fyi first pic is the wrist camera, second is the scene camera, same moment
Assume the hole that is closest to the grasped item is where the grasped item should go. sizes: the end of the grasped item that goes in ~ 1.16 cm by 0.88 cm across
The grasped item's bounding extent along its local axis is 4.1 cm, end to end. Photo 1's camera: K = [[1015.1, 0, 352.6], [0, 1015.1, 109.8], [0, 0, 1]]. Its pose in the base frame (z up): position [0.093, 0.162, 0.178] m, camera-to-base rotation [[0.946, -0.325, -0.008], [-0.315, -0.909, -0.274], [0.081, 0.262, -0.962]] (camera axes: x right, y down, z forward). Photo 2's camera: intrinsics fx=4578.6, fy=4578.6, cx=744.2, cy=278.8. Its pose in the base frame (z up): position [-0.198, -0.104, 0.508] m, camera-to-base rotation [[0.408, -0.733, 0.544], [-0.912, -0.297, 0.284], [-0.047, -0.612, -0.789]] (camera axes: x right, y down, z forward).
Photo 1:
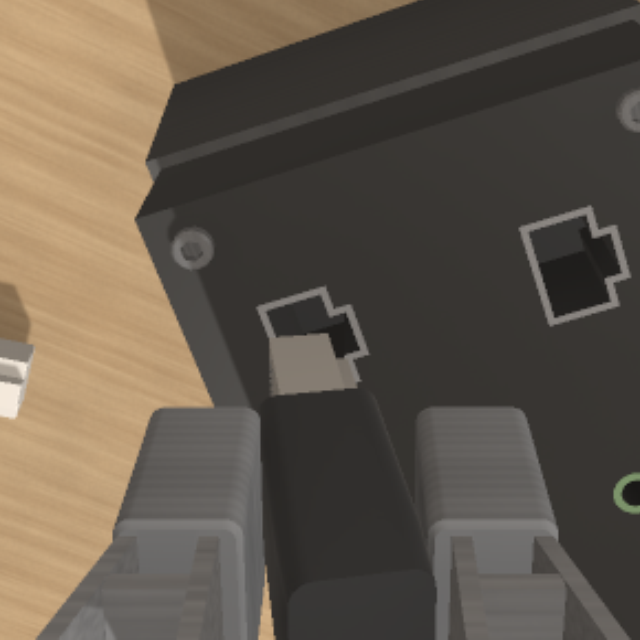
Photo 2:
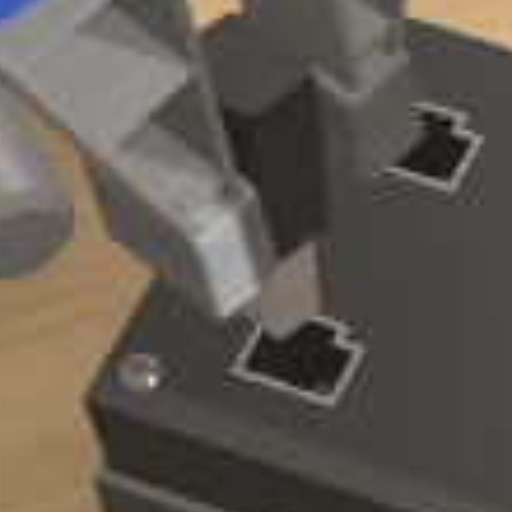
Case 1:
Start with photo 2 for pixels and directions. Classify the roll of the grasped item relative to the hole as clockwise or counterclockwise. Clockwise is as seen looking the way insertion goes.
clockwise

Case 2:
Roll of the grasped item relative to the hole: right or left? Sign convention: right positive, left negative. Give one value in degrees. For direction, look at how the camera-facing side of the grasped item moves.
-18

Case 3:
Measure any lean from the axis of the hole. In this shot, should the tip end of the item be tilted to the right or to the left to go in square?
It should be tilted to the right.

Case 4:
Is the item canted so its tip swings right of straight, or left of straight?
Left

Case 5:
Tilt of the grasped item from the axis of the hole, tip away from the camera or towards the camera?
towards

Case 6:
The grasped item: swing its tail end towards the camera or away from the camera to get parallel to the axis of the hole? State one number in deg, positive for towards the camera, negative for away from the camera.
+7

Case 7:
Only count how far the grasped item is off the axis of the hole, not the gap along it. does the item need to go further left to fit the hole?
no

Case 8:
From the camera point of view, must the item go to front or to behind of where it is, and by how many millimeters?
To front, 1.5 mm

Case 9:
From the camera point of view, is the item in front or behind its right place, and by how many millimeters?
Behind, 1.5 mm
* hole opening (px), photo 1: (309, 344)
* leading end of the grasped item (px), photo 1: (299, 381)
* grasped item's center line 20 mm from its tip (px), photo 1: (323, 488)
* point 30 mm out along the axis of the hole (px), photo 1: (296, 502)
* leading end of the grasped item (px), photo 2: (266, 302)
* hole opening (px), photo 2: (298, 360)
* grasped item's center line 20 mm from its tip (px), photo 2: (254, 188)
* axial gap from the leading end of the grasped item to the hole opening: 11.8 mm
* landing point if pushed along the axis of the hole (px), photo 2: (282, 354)
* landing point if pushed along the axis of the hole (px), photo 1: (303, 329)
